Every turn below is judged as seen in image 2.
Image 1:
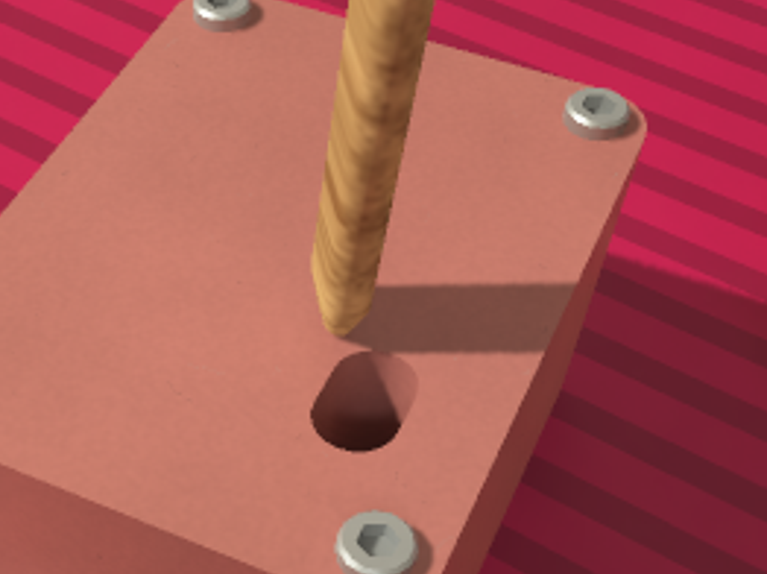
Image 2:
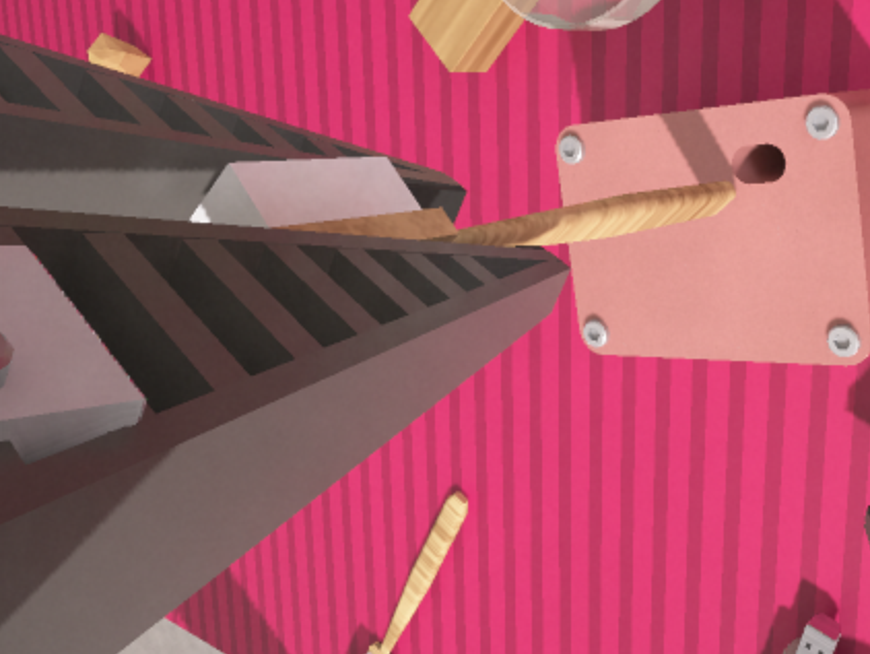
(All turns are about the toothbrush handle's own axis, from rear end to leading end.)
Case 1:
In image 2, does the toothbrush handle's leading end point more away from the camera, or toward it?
away
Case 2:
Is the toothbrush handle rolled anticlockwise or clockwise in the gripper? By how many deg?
clockwise, 23 degrees
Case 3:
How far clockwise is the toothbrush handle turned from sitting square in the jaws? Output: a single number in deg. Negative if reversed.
23
